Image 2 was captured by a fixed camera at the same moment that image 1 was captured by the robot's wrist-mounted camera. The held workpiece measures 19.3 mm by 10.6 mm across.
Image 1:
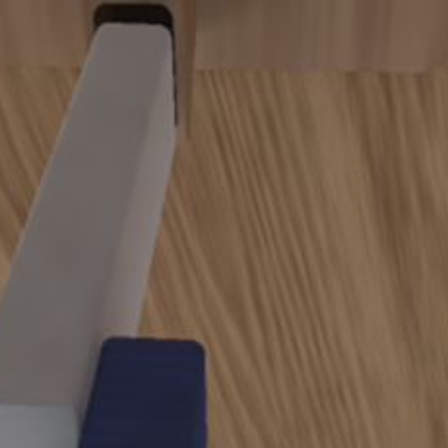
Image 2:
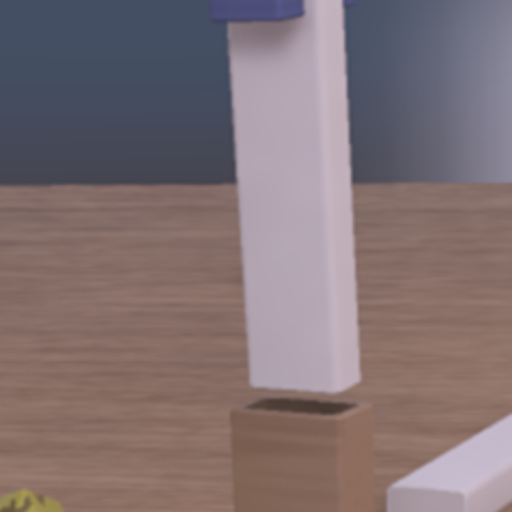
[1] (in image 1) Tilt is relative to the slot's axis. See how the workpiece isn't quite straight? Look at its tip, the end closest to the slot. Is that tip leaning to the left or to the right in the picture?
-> Right
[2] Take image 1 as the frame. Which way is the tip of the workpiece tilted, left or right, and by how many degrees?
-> Right, 3 degrees
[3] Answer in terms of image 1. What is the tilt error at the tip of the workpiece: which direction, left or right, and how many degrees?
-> Right, 3°
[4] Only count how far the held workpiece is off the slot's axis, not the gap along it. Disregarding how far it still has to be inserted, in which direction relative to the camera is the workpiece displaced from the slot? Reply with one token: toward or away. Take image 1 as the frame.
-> away
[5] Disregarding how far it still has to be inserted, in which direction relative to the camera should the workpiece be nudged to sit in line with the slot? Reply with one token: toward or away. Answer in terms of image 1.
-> toward
